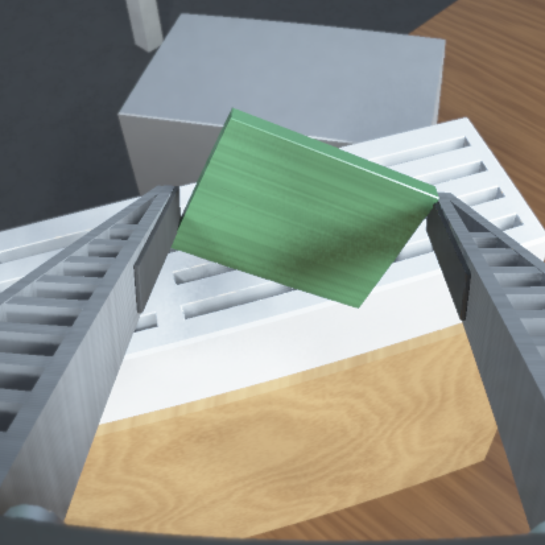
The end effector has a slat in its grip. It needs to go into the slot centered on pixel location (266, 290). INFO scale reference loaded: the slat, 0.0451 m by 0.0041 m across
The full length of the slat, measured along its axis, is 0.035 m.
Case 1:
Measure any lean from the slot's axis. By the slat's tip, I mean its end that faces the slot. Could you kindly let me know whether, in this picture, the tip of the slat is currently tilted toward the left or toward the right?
The tip is tilted toward the left.
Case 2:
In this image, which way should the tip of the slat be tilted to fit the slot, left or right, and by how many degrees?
Right, 28 degrees
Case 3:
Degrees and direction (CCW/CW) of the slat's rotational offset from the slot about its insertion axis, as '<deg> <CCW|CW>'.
18 CW
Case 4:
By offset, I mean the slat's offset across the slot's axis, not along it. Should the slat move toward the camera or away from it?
away
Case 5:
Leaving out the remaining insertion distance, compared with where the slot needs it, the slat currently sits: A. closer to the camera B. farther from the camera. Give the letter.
A
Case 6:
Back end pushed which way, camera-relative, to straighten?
Toward the camera.
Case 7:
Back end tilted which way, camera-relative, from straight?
Away from the camera.
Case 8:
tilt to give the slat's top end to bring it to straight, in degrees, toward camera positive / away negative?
+5°
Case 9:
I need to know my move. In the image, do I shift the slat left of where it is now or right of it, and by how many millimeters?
Left of it, 0.7 mm
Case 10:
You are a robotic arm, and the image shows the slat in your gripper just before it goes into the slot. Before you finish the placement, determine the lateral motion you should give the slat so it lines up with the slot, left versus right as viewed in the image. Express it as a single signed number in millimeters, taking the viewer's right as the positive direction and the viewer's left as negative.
-0.7 mm
